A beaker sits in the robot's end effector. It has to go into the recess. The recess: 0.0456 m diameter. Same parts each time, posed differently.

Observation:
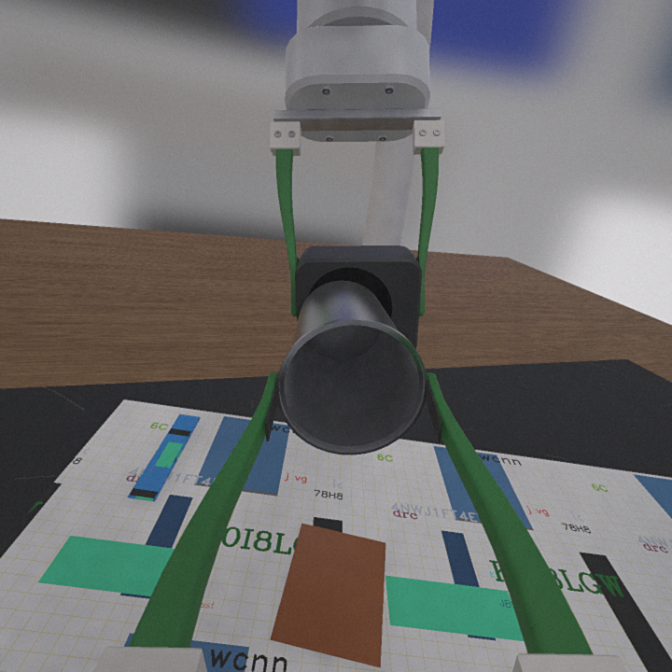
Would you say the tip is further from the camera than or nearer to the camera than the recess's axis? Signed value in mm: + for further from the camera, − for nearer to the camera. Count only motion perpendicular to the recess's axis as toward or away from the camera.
2.9
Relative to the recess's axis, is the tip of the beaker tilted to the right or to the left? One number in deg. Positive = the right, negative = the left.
-3
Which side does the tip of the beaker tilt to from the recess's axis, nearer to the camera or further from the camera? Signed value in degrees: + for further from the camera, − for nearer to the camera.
3
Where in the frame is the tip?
(341, 322)
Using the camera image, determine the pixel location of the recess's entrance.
(349, 309)

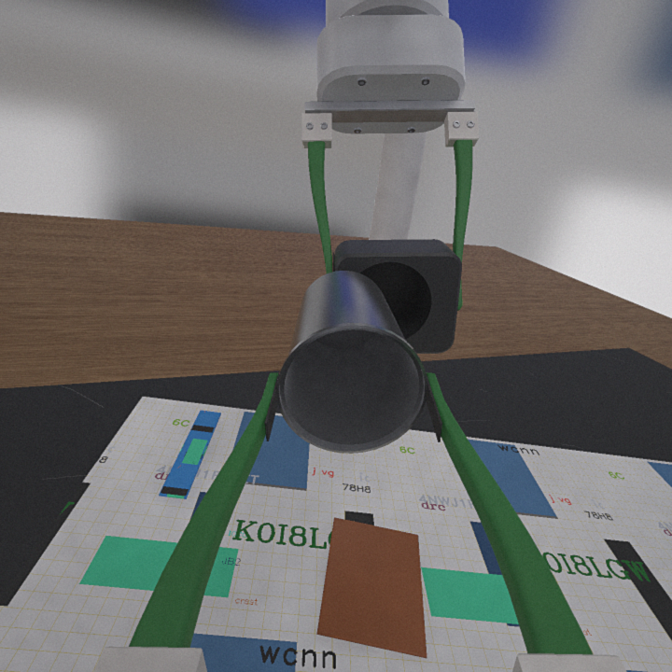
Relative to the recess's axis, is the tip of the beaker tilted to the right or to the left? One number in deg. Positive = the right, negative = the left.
-1
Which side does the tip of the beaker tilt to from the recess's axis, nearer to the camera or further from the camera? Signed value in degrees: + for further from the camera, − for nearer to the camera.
-1
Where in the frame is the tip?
(343, 311)
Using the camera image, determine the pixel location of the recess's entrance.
(388, 304)

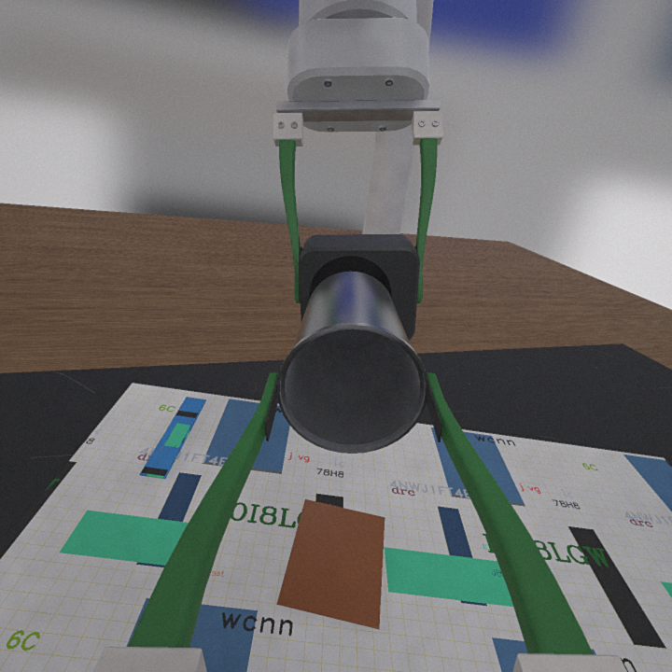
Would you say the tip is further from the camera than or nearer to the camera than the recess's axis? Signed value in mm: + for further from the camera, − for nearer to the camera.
0.0
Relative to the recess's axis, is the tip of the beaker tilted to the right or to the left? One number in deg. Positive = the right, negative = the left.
0
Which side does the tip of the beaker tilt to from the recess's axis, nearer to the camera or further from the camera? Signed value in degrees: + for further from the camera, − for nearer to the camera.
0
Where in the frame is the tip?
(350, 312)
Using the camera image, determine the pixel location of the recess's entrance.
(350, 296)
